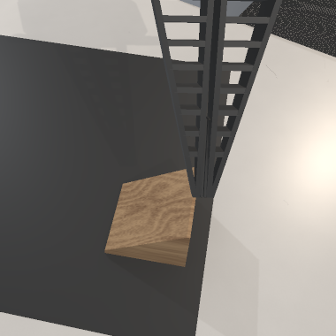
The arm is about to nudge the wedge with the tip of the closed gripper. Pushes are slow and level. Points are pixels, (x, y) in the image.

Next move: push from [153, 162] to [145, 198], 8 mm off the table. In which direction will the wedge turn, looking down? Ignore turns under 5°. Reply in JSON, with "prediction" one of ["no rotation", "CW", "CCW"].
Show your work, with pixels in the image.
In the image, it goes mostly down.
The center of mass is at [163, 215].
The push's line passes left of the center of mass.
Pushing down, left of the center of mass, turns it counterclockwise.
Answer: {"prediction": "CCW"}
